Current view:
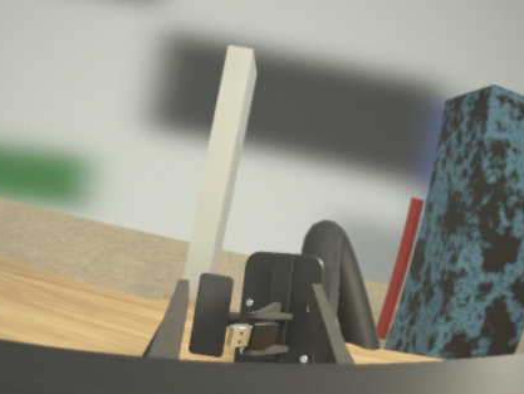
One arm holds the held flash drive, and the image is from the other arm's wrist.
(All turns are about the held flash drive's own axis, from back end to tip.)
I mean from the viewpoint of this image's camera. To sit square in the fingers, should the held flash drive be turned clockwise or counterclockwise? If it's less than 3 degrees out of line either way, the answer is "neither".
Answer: Counterclockwise
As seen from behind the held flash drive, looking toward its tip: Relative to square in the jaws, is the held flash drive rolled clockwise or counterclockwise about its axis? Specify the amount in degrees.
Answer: Counterclockwise, 18.4 degrees
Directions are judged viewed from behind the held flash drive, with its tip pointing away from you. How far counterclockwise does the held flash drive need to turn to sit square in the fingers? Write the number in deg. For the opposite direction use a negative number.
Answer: -18.4
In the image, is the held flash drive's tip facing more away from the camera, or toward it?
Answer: Toward
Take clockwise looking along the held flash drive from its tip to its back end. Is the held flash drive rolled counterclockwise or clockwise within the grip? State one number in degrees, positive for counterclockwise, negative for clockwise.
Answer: -18.4
